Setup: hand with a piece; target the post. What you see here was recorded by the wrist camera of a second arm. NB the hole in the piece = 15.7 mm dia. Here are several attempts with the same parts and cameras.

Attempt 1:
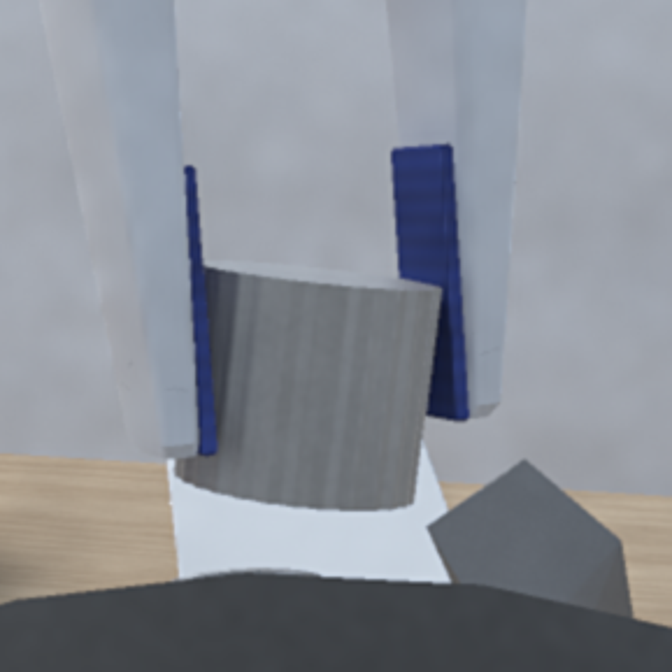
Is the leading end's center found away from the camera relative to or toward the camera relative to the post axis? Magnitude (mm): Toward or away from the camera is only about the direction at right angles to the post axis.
Away, 2.1 mm
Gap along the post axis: 7.7 mm

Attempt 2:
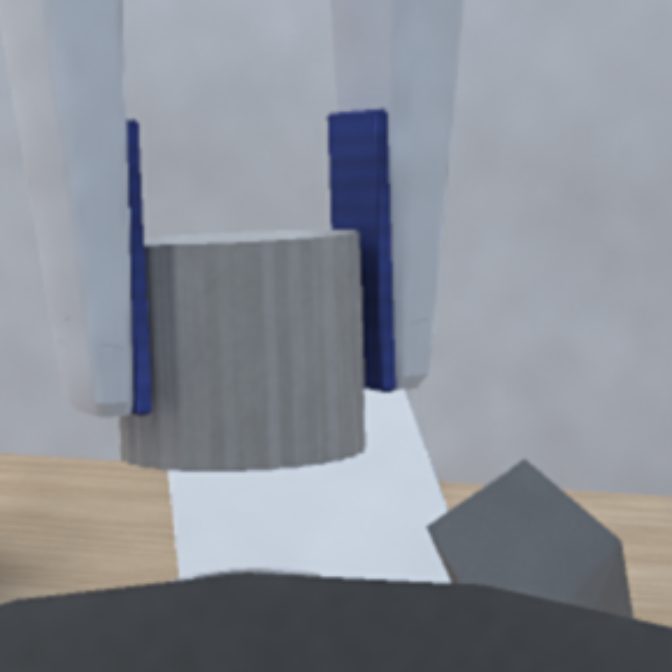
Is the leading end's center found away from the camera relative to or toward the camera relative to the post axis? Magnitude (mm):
Toward, 0.1 mm
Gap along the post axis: 10.9 mm

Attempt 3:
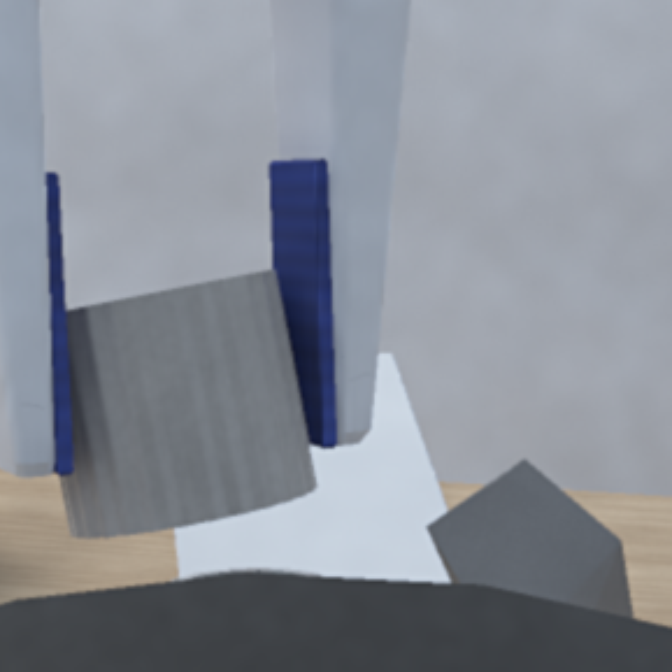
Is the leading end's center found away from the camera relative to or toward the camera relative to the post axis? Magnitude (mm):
Toward, 4.9 mm
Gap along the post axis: 7.2 mm

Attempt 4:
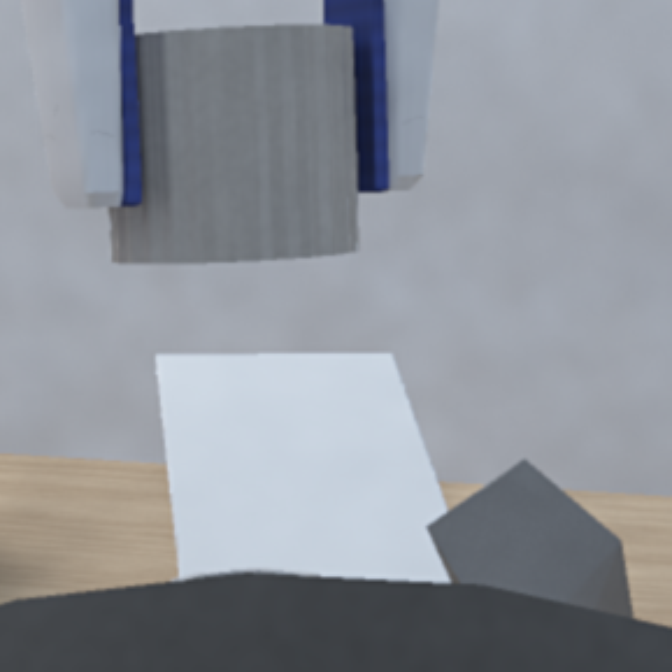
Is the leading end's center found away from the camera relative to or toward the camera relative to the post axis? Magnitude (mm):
0.0 mm
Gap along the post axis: 26.7 mm

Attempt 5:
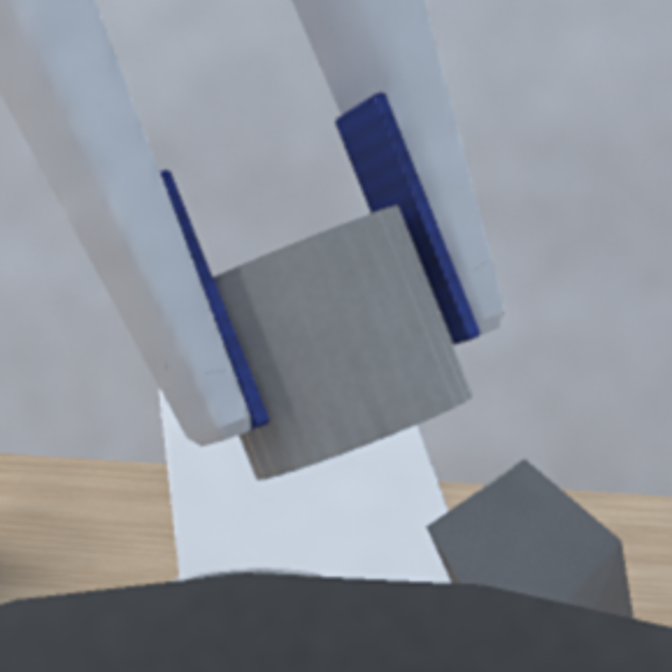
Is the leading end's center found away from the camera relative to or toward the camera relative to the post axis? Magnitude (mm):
Away, 10.7 mm
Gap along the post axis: 10.2 mm

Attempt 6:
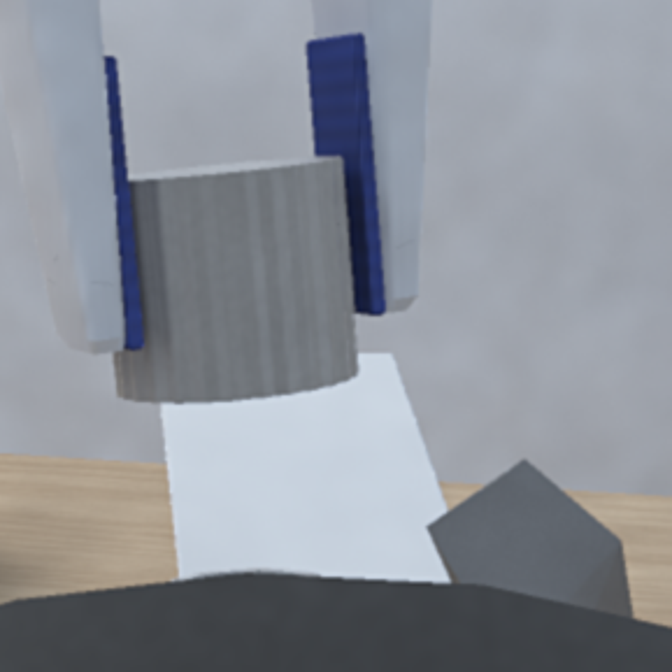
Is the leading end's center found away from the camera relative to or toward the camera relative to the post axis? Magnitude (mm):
Away, 1.7 mm
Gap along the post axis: 16.3 mm

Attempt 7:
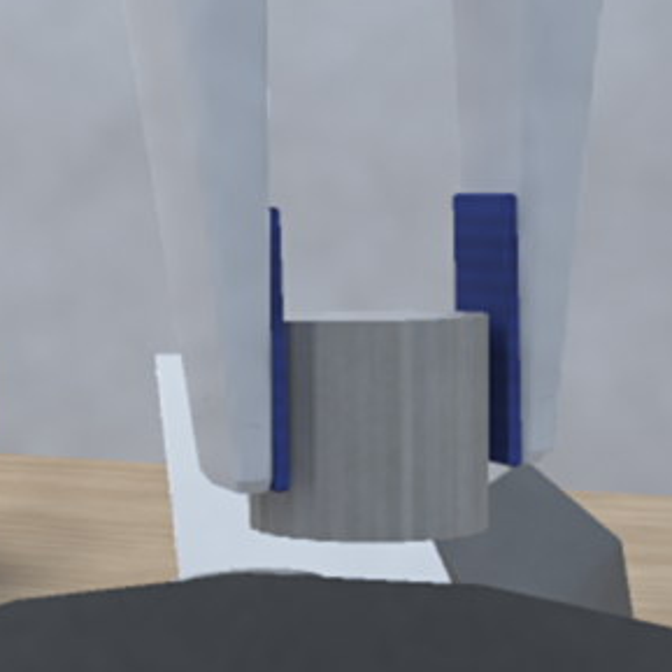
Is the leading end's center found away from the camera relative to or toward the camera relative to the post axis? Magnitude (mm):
Away, 4.9 mm
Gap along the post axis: 3.8 mm

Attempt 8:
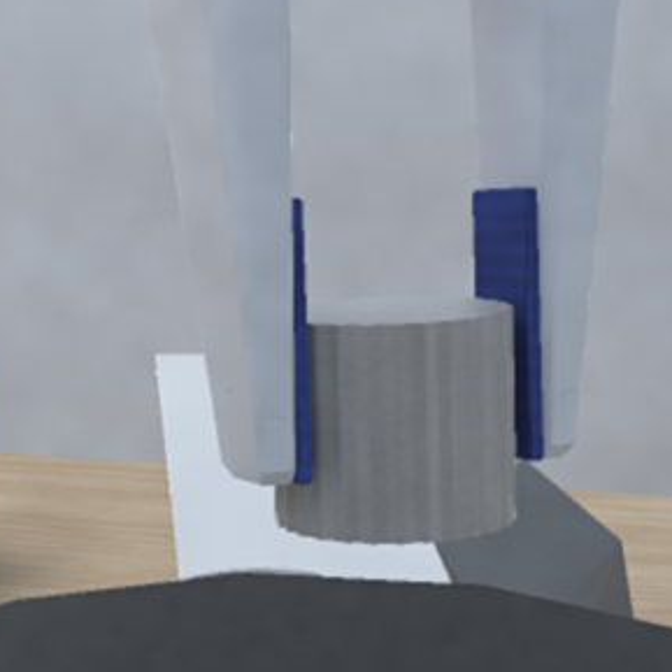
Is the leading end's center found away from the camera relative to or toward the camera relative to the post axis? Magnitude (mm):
Away, 5.3 mm
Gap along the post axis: 4.3 mm
